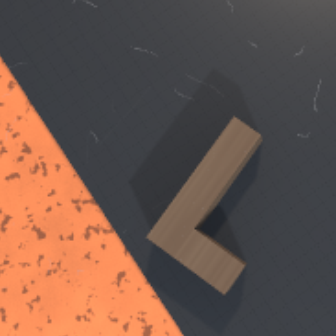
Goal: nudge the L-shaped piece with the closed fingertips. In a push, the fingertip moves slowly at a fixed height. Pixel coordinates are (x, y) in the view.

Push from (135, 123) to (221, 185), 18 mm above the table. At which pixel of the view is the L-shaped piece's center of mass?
(208, 208)

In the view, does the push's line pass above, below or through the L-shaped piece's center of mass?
Above it

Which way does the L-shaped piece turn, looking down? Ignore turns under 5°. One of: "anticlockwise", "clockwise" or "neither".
clockwise
